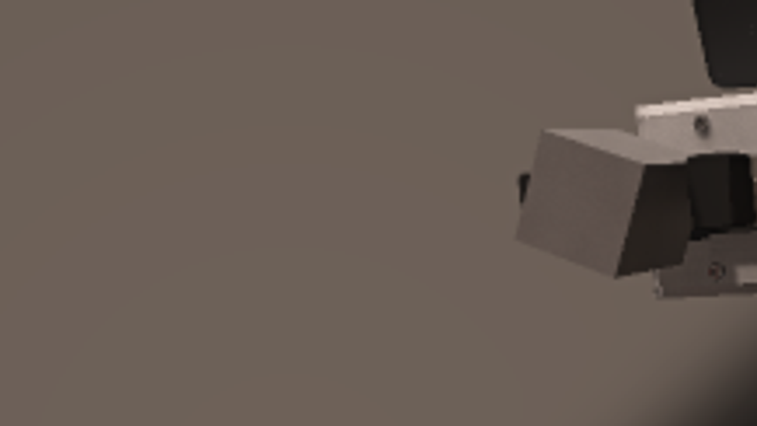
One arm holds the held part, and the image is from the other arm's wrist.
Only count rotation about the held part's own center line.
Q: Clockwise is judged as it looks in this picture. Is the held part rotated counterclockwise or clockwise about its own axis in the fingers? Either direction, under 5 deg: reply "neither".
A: clockwise
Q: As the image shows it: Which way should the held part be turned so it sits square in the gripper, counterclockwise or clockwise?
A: counterclockwise
